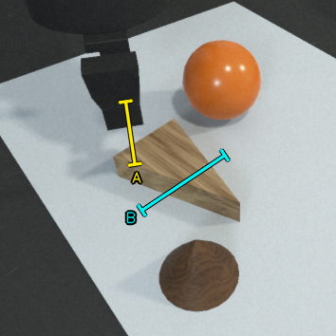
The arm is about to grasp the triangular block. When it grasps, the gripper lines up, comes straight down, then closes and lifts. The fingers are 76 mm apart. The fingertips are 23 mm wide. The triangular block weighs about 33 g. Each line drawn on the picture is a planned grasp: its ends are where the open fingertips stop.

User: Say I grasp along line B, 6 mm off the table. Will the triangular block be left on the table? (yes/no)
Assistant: no
